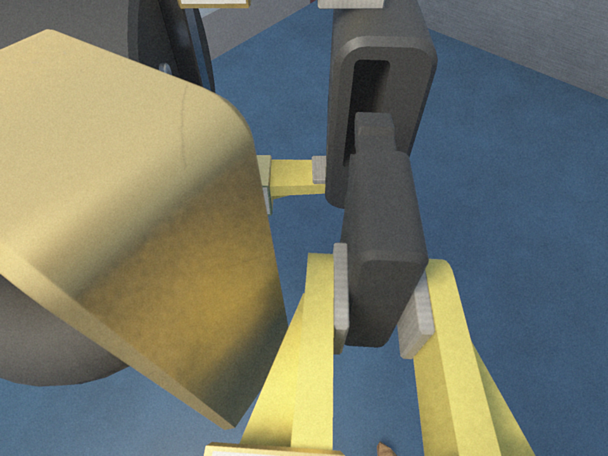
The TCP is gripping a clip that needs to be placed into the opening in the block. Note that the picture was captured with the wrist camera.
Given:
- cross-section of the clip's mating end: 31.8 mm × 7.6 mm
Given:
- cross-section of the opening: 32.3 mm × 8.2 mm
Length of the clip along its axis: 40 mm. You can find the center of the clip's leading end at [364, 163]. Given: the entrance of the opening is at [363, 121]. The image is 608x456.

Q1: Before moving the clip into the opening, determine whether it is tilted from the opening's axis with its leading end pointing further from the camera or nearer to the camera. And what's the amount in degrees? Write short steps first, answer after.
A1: Leading end at [364, 163]
30 mm back along its center line: [371, 266]
If it were straight, that would be at [371, 266]
The difference has a component of 0.0 px nearer to the camera
At about 2.76 px/mm, that's 0.0 / 2.76 = 0.0 mm
Its tail end leans asin(0.0 / 30) = 0° that way
=> 0 degrees
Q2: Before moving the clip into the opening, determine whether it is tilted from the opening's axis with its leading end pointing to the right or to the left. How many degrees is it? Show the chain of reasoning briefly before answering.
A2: Leading end at [364, 163]
30 mm back along its center line: [371, 266]
If it were straight, that would be at [371, 266]
The difference has a component of 0.2 px to the left
At about 5.23 px/mm, that's 0.2 / 5.23 = 0.0 mm
Its tail end leans asin(0.0 / 30) = 0° that way
=> 0 degrees
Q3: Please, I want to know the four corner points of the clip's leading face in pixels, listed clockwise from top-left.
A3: [355, 111], [391, 113], [371, 203], [343, 201]
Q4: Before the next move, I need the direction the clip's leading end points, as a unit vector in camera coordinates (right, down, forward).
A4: [0.06, -0.78, 0.62]
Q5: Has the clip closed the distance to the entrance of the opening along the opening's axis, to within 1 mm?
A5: no
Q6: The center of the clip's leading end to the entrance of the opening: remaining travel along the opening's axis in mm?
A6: 12.1 mm
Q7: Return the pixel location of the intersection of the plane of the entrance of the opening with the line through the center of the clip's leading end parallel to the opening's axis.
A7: [362, 133]
